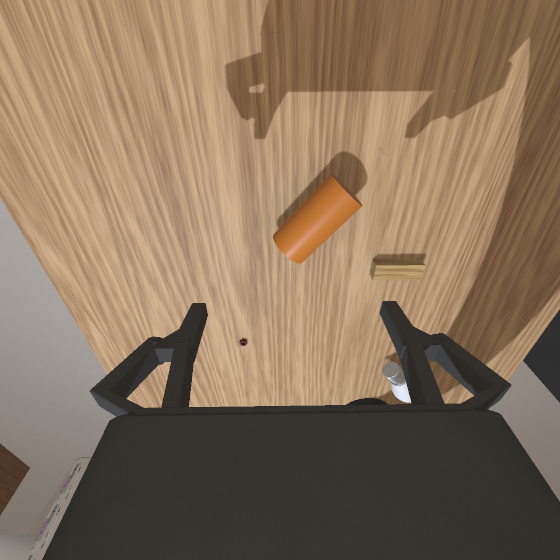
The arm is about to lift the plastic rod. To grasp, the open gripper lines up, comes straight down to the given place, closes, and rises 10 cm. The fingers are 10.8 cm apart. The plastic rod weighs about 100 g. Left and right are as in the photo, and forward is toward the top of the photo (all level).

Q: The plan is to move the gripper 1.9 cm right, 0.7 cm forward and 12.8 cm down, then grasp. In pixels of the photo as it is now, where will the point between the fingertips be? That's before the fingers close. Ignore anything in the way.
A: (307, 215)

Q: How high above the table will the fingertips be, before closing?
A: 1.9 cm

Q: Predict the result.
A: It's held firmly, and lifts cleanly.
